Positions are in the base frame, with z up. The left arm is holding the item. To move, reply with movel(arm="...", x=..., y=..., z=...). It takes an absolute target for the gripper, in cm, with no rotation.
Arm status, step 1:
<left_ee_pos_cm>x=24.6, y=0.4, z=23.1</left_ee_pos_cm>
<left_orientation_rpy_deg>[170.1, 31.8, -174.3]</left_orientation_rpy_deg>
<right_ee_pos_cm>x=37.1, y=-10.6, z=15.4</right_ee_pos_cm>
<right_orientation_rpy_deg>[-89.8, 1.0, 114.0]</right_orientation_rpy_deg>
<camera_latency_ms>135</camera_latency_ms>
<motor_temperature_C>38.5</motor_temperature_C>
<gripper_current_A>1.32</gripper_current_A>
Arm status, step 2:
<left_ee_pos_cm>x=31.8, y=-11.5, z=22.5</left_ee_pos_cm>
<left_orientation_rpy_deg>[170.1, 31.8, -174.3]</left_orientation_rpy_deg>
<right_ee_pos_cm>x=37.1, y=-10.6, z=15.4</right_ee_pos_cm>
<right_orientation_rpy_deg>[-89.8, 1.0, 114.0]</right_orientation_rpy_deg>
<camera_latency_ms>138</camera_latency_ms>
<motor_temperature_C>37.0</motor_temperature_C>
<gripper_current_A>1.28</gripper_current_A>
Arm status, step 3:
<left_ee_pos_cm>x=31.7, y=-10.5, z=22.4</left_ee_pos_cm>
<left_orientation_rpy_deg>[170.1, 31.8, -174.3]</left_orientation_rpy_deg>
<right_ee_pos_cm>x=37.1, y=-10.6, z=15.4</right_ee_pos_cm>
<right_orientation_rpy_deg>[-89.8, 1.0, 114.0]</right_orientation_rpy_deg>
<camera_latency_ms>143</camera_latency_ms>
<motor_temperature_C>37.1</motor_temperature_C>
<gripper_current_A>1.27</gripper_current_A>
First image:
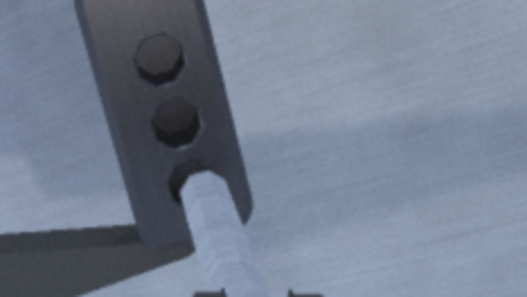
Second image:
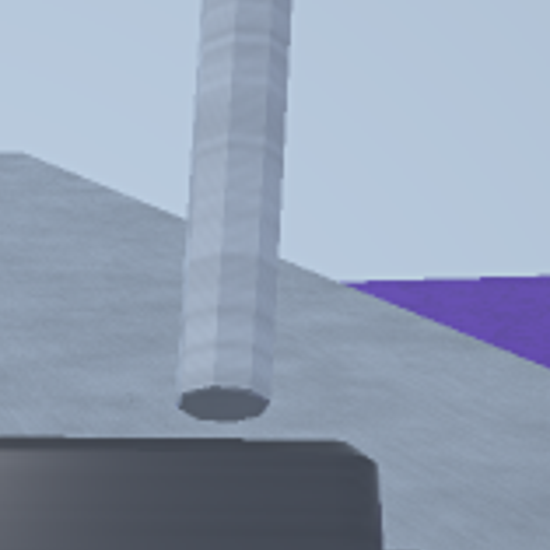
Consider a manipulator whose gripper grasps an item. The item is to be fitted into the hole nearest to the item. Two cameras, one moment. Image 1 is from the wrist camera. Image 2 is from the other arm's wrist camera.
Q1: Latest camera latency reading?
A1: 143 ms
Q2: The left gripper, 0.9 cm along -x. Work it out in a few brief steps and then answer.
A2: Now at x=31.7, y=-10.5, z=22.4
Move by x=-0.9, y=0.0, z=0.0
x: 31.7 - 0.9 = 30.8
y: -10.5 + 0.0 = -10.5
z: 22.4 + 0.0 = 22.4
Final answer: movel(arm="left", x=30.8, y=-10.5, z=22.4)
